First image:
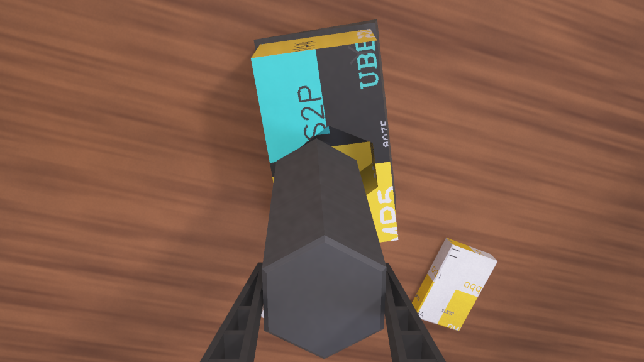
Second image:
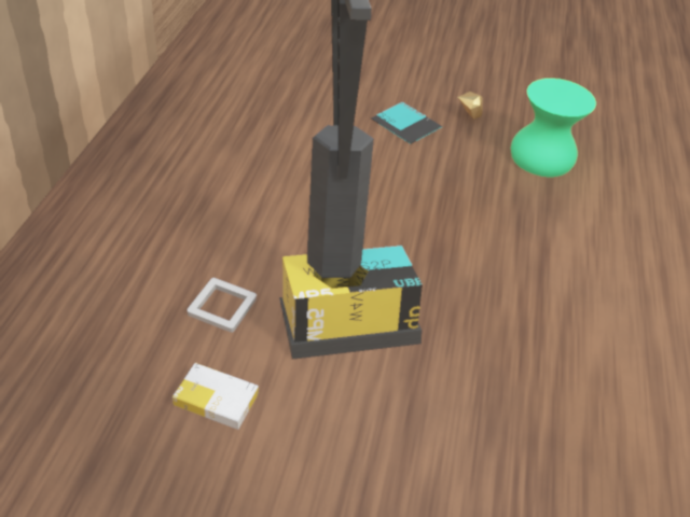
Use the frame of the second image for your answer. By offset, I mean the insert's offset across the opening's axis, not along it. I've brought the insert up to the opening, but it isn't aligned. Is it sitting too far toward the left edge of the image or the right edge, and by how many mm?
The left edge, 4.6 mm

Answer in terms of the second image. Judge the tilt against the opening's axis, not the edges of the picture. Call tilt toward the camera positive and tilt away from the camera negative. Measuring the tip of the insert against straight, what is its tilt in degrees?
-2°

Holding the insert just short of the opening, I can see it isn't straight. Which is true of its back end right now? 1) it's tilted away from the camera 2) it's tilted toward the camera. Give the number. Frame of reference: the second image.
2

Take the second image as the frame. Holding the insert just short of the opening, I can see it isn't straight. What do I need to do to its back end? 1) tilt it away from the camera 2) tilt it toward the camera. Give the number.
1

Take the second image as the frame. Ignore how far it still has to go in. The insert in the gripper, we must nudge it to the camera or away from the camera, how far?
To the camera, 6.9 mm.

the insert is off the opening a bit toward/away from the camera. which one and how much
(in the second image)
away, 6.9 mm

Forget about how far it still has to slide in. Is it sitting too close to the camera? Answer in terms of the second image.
No

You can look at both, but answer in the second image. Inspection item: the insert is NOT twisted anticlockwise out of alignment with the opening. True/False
True

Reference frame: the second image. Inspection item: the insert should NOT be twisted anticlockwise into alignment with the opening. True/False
False

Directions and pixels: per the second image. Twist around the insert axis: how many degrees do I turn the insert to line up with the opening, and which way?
8°, counterclockwise

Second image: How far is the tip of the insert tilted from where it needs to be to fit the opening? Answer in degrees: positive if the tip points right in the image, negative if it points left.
-2°

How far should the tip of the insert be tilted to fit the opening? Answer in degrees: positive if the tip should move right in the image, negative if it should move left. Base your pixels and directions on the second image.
+2°
